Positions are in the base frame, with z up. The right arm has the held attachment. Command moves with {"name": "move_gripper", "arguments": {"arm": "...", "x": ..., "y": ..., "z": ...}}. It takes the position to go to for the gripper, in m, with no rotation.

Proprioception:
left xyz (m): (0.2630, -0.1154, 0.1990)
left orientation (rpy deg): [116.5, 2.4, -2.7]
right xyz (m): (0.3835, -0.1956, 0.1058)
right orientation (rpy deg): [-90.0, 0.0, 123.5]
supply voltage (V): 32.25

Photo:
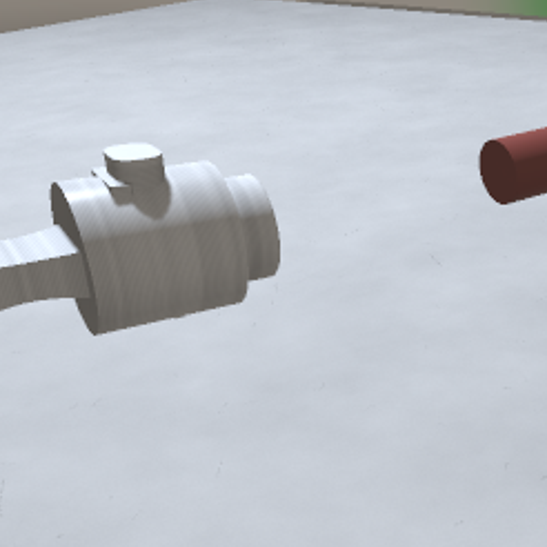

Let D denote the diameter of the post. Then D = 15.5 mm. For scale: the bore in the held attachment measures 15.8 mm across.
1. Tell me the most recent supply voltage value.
32.25 V

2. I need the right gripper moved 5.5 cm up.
{"name": "move_gripper", "arguments": {"arm": "right", "x": 0.3835, "y": -0.1956, "z": 0.1608}}
